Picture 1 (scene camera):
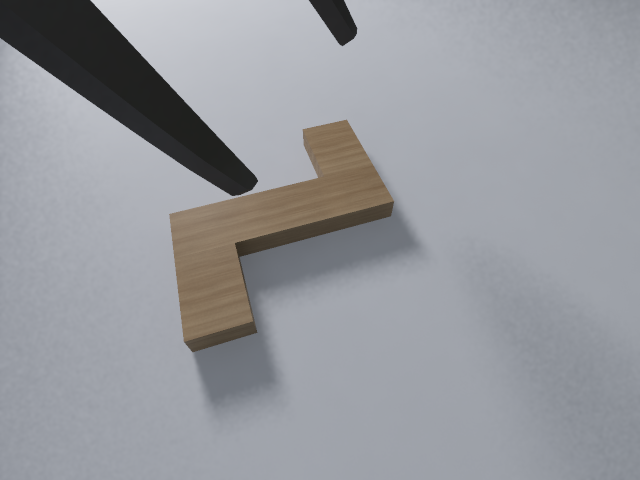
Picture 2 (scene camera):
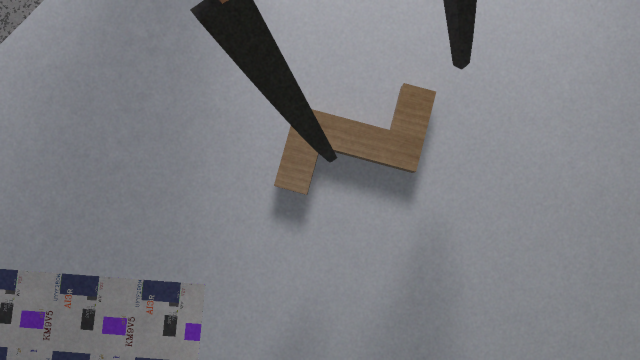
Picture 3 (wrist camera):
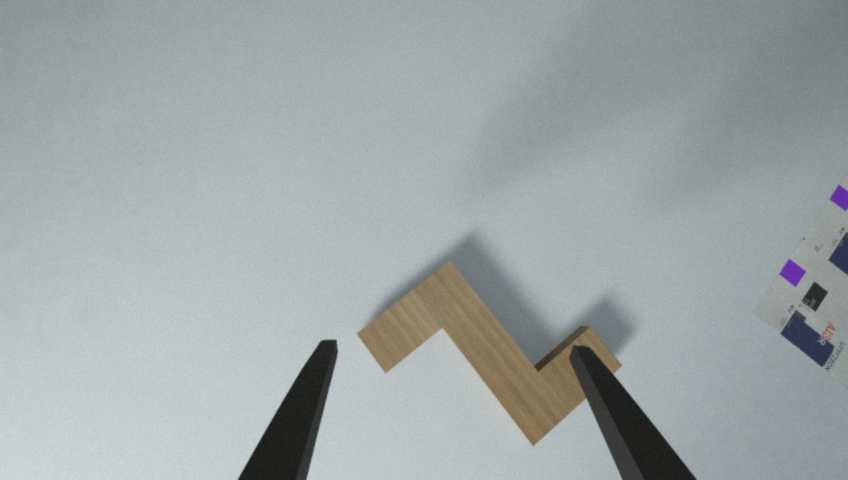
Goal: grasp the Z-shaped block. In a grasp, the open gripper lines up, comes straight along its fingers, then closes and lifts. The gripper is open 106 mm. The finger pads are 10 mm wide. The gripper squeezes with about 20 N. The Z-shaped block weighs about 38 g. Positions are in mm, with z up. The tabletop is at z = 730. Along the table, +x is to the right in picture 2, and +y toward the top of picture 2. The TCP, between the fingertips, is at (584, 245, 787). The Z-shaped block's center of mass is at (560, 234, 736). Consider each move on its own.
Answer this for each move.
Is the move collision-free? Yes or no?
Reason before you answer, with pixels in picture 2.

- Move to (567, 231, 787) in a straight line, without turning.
Path of the gripper's tip: (396, 111) to (372, 129)
Height above the table: 57 mm to 57 mm
Nothing is in the way.
Answer: Yes

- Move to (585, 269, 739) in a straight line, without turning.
Path of the gripper's tip: (396, 111) to (385, 97)
Height above the table: 57 mm to 9 mm
After 49 mm, a finger hits the Z-shaped block at (331, 133).
Answer: No

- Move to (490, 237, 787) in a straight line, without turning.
Path of the gripper's tip: (396, 111) to (261, 121)
Height above the table: 57 mm to 57 mm
Nothing is in the way.
Answer: Yes
